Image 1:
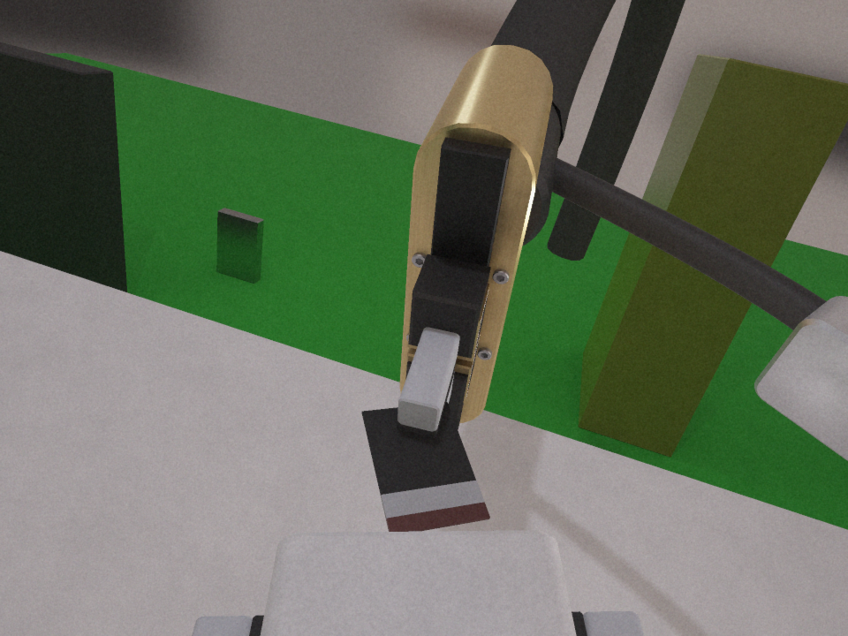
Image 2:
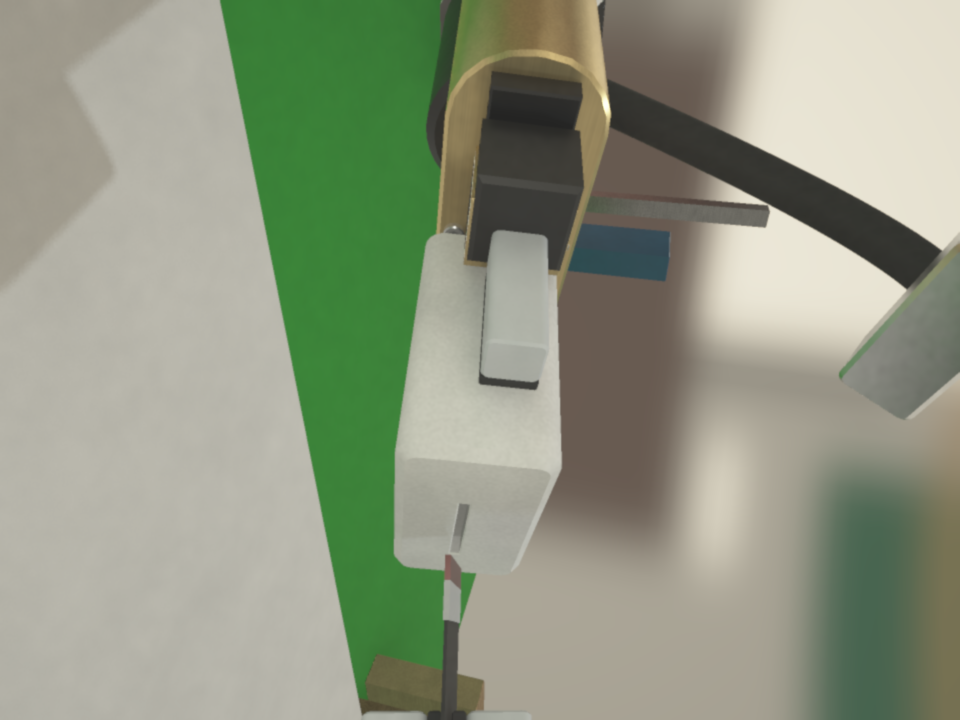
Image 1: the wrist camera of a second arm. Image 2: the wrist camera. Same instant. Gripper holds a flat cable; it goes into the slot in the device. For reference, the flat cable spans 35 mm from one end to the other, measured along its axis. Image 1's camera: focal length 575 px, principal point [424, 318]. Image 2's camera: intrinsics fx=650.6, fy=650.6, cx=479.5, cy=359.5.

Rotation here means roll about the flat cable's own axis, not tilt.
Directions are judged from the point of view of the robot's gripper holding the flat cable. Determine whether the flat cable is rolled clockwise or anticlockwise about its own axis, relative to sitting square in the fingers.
Anticlockwise
